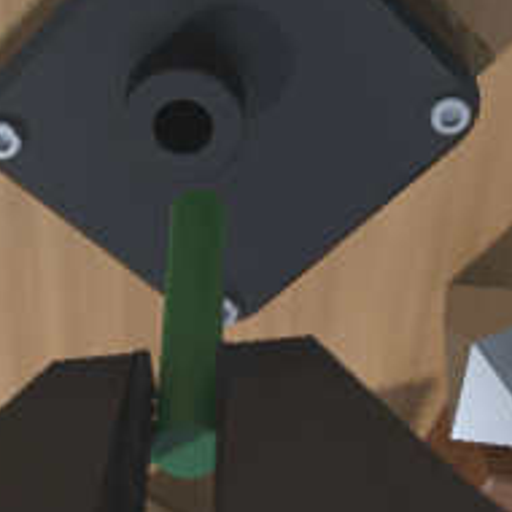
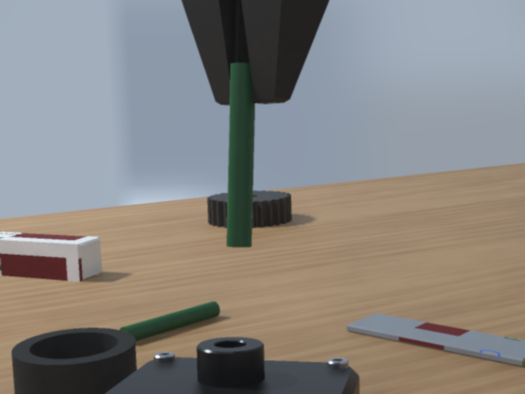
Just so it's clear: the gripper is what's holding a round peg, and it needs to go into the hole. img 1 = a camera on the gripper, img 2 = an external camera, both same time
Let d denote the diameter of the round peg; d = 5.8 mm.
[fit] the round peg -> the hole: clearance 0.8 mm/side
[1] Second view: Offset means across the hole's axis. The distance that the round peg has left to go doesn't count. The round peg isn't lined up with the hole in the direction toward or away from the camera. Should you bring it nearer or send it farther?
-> Farther
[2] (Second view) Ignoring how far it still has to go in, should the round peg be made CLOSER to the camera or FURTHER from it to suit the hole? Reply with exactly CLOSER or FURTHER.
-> FURTHER
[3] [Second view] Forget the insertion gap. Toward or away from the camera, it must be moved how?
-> Away from the camera
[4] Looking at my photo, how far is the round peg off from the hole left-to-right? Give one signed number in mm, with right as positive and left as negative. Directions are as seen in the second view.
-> +2 mm
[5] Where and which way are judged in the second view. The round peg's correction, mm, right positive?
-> -2 mm
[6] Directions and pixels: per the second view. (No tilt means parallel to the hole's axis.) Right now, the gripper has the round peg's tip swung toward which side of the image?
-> Left
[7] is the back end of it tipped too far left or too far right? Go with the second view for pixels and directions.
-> right
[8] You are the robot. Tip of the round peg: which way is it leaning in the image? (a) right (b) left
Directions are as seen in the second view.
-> b
